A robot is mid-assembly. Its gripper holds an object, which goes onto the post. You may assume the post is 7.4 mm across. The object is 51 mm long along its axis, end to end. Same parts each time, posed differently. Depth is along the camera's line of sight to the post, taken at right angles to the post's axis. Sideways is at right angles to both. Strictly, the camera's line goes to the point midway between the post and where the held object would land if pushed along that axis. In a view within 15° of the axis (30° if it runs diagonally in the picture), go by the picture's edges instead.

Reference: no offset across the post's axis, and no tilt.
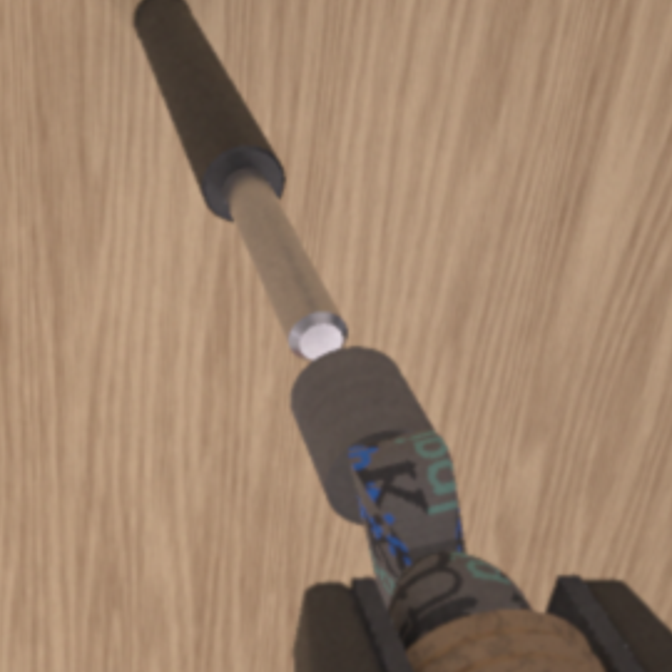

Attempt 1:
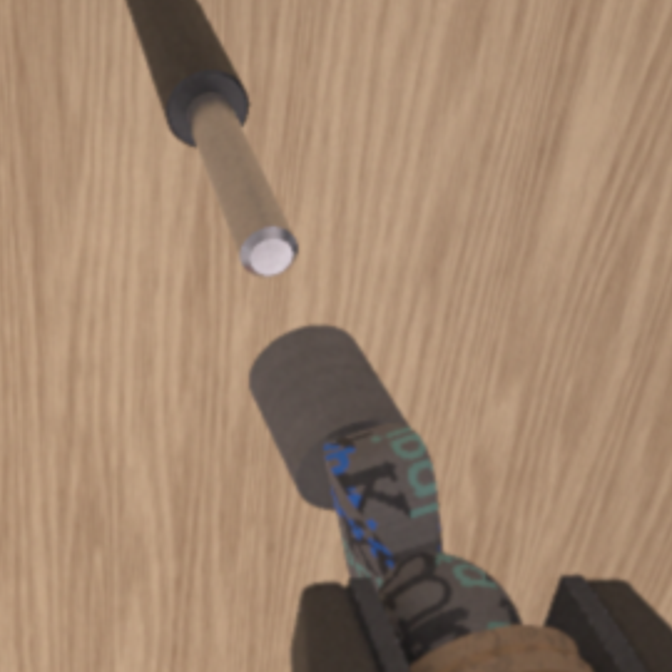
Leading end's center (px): [303, 368]

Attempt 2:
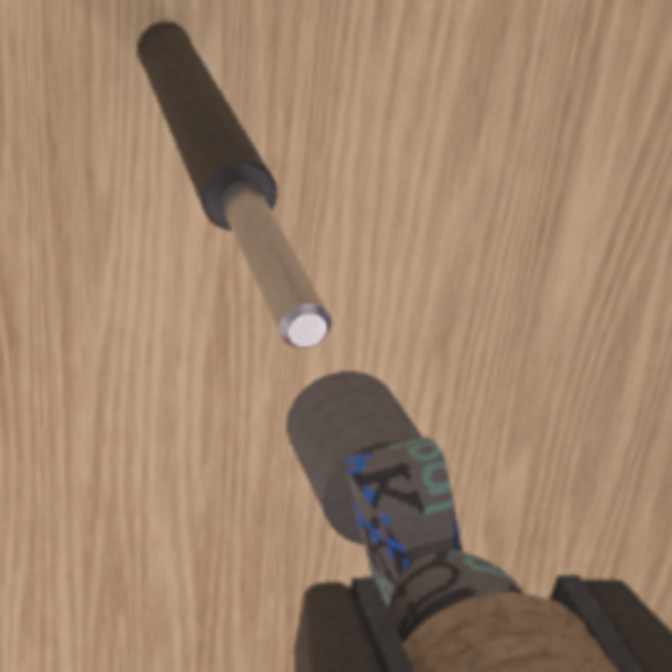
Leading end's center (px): [341, 418]

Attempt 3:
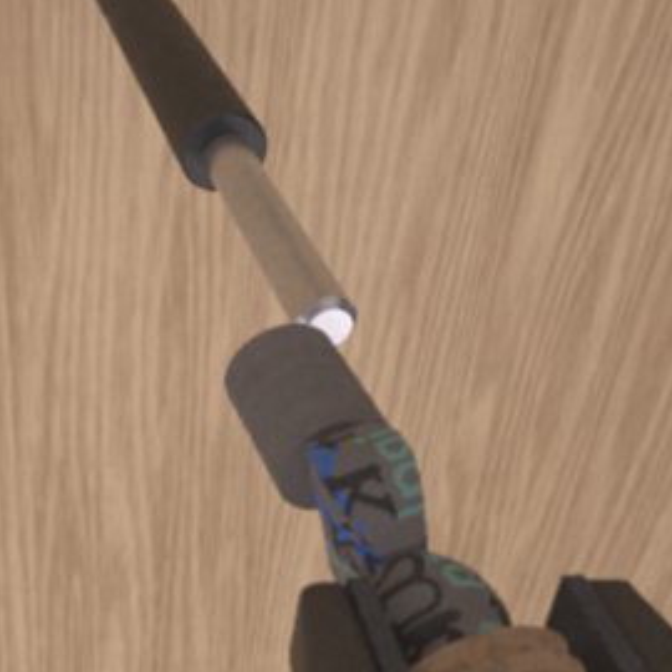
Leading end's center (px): [278, 366]

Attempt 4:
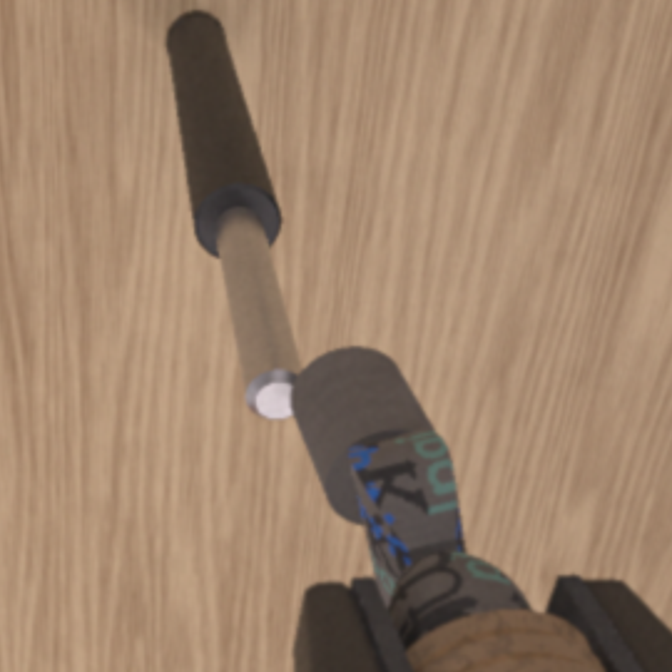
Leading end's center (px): [345, 392]

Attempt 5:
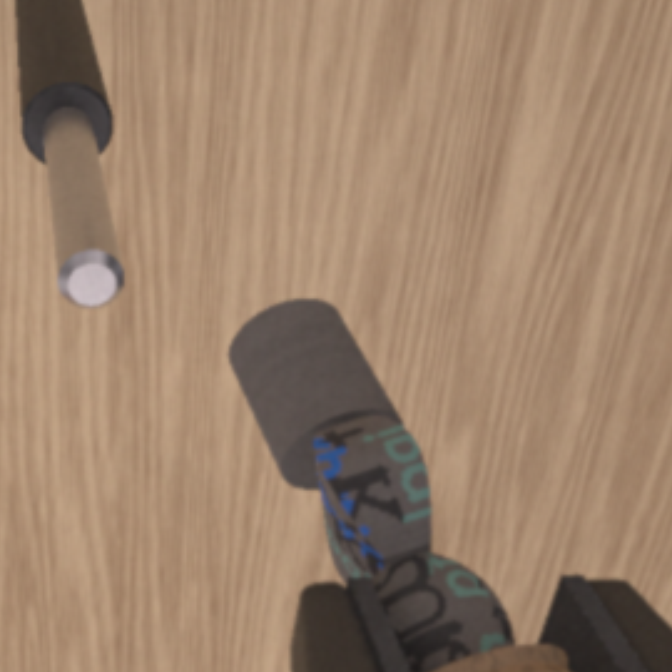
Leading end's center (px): [284, 338]

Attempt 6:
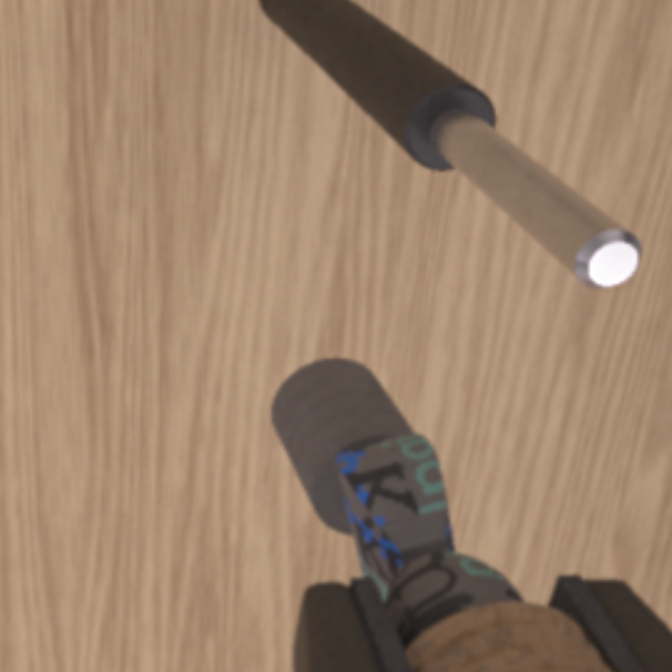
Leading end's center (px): [325, 404]

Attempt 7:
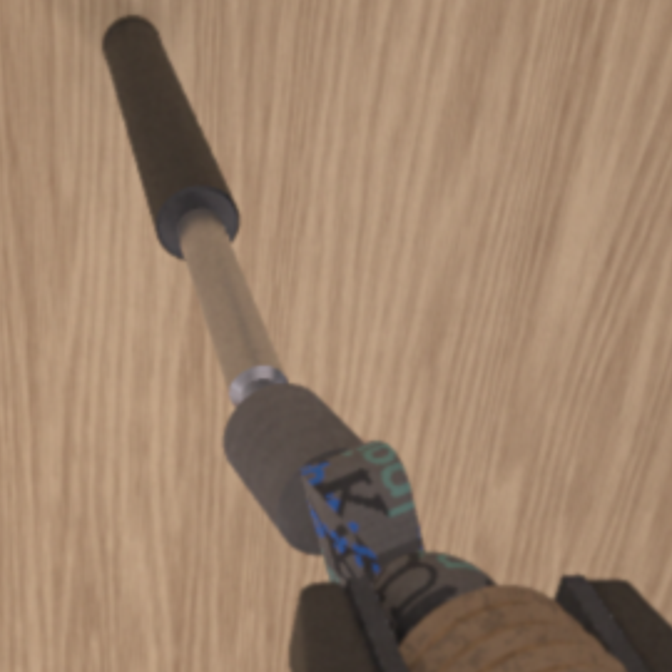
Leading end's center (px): [274, 432]
